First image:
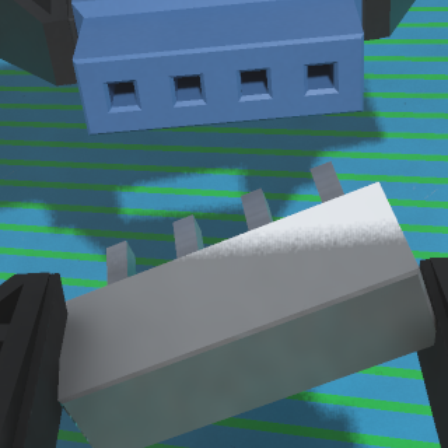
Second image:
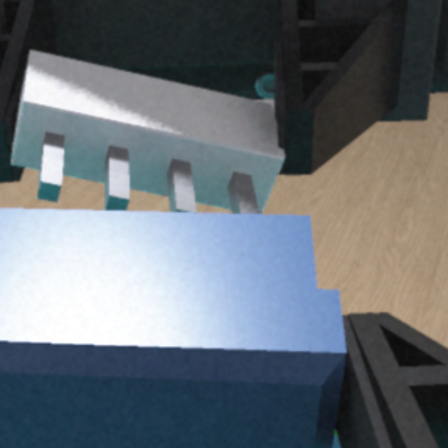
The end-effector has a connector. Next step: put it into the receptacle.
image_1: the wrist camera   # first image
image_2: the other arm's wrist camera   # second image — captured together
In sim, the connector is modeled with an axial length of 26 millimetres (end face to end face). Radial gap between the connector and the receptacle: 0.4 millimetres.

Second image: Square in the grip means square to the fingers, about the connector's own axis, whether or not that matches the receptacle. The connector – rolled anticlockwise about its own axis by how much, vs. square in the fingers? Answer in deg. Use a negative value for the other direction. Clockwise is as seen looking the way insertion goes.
19

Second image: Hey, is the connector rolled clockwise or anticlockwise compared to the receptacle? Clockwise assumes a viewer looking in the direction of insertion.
Anticlockwise

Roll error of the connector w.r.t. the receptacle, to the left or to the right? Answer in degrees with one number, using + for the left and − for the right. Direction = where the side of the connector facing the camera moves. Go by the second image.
-16

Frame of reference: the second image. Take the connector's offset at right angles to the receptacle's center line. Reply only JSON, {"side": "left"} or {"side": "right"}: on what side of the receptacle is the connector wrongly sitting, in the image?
{"side": "right"}

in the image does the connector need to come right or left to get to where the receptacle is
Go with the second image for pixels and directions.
left

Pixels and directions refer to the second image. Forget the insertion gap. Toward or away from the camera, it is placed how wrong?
Too far away from the camera

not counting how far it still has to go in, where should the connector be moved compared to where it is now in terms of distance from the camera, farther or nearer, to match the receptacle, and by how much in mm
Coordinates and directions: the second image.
nearer, 6.0 mm

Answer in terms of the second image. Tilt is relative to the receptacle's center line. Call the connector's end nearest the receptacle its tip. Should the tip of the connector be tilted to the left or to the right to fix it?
The tip should be tilted to the left.

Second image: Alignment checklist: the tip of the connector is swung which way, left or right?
right
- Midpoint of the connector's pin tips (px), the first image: (220, 213)
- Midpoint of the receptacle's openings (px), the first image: (221, 87)
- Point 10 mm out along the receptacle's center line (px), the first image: (221, 129)
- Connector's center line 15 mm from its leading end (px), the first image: (237, 298)
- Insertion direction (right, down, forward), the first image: [-0.01, -0.63, 0.77]
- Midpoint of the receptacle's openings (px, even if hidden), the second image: (130, 253)
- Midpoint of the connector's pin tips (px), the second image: (150, 212)
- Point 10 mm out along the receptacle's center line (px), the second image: (138, 199)
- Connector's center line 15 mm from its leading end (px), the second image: (146, 146)
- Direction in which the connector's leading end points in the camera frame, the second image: [0.00, 0.66, -0.75]
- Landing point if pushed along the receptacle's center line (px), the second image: (139, 303)
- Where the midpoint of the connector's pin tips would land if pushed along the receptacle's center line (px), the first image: (219, 133)

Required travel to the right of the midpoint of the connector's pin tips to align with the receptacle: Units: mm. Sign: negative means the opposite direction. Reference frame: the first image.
0.3

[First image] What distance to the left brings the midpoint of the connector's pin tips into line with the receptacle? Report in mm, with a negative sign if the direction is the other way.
-0.3
